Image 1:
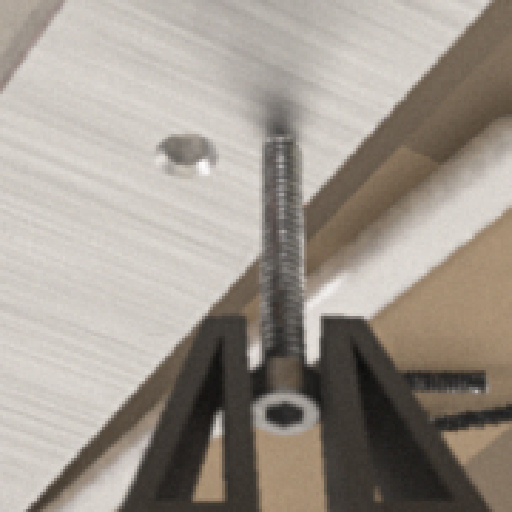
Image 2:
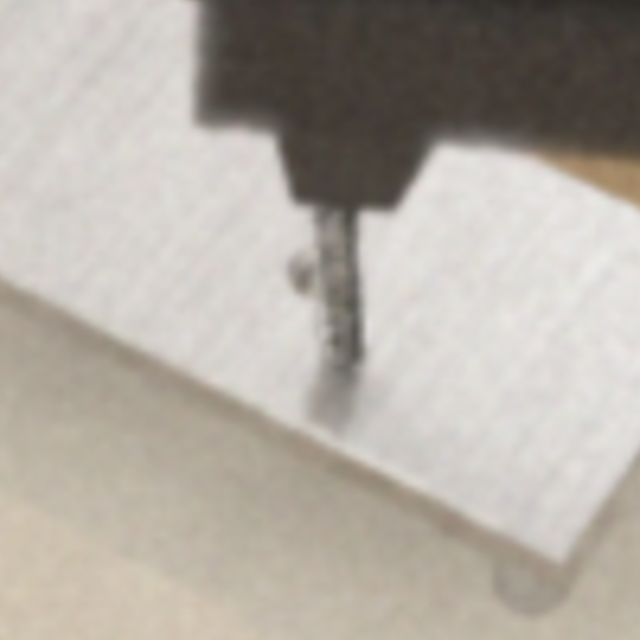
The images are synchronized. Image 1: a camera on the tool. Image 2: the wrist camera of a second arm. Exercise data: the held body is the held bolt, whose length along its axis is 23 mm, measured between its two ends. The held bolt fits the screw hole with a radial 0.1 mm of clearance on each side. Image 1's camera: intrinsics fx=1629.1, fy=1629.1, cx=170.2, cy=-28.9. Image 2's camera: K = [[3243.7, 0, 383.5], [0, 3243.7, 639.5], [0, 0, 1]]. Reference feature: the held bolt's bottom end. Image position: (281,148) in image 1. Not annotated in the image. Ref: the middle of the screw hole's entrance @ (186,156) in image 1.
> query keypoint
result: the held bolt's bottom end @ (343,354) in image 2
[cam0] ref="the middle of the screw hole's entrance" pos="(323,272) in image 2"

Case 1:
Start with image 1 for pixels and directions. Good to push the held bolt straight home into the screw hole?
Not yet. Tilt the held bolt's tail end 3 degrees to the right, pivoting on its leading end. Move the held bolt 7 mm to the left and 1 mm further from the camera. Then guide it straight in.
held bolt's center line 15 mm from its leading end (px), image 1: (283,312)
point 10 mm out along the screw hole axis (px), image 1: (187,261)
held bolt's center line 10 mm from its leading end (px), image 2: (338,245)
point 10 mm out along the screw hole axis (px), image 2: (316,168)
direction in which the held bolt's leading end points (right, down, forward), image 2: [0.02, 0.55, 0.83]
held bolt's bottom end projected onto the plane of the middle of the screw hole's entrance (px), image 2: (343,361)
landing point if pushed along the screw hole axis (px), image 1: (280,141)

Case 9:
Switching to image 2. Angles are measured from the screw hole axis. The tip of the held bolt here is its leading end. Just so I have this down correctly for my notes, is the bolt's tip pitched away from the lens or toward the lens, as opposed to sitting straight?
Toward

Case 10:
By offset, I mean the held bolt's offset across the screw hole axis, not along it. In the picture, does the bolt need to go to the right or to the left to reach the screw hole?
It needs to go to the left.

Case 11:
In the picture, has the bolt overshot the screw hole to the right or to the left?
It has overshot to the right.

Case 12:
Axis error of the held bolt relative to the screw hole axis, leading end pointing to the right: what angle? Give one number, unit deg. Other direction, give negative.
0
